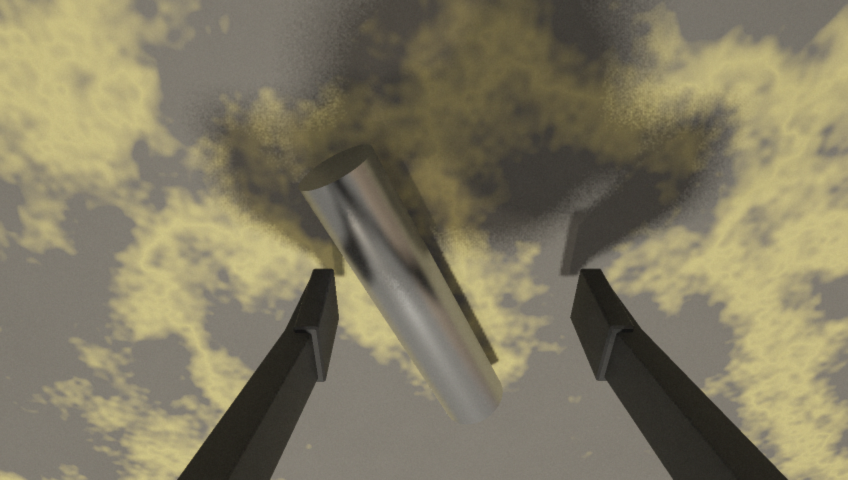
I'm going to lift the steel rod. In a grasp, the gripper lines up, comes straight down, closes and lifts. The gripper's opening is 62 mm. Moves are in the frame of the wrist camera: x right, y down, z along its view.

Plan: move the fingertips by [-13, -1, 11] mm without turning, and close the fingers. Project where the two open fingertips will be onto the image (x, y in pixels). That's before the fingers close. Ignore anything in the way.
[297, 285] and [515, 285]

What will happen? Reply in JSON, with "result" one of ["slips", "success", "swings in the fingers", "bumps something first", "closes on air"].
{"result": "success"}
